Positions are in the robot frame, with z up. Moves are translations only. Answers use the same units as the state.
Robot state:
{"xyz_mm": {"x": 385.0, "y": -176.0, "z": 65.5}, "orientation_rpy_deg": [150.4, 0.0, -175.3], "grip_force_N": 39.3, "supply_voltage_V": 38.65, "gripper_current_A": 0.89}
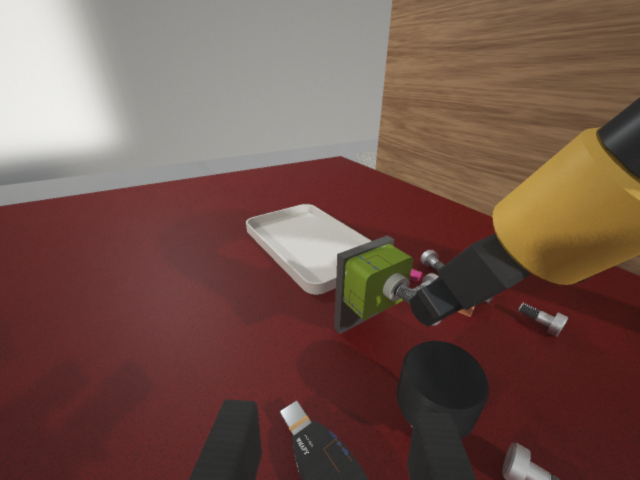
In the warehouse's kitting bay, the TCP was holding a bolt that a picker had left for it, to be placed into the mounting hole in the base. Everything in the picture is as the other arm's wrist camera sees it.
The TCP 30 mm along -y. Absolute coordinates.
{"x": 385.0, "y": -206.0, "z": 65.5}
